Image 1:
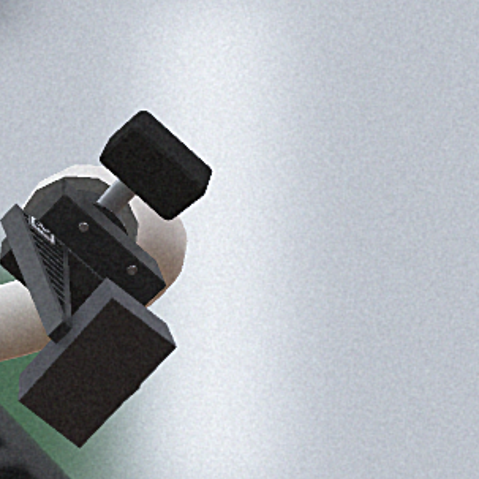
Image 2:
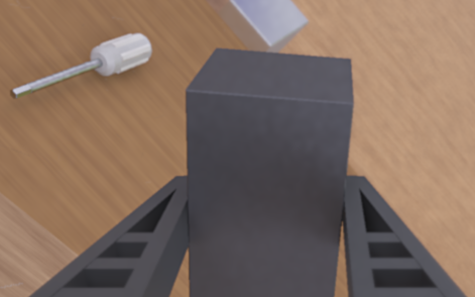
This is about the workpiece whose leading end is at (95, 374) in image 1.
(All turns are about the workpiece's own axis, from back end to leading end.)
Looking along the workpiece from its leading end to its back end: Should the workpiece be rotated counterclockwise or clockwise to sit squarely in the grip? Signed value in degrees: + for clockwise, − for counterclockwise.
4
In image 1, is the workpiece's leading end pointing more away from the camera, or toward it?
toward
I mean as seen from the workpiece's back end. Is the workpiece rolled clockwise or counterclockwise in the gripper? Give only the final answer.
clockwise
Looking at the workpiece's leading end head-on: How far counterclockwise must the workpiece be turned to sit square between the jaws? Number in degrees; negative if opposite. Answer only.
-4
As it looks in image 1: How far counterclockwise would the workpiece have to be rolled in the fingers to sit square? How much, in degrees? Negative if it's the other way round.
-4
